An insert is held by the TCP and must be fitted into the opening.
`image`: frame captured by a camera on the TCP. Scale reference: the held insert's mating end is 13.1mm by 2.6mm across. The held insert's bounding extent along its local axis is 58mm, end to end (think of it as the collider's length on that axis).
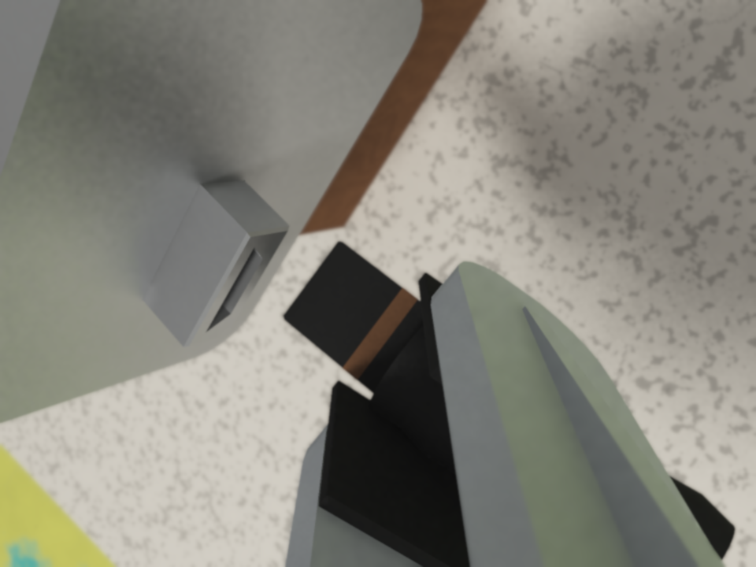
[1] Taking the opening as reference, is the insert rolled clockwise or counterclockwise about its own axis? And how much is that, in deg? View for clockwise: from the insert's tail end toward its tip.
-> clockwise, 24°
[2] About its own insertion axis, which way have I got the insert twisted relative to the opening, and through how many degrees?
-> Clockwise, through 24 degrees.
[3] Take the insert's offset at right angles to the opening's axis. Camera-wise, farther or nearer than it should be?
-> Farther
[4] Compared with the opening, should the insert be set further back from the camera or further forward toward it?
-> Further forward
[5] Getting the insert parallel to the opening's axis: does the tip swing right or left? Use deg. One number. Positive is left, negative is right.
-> -7
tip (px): (313, 279)
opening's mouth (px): (237, 289)
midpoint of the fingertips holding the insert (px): (444, 375)
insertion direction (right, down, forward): [-0.68, -0.67, 0.30]
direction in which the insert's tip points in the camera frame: [-0.76, -0.59, 0.28]
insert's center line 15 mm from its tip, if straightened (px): (389, 356)
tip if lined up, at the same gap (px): (244, 296)
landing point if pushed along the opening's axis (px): (306, 272)
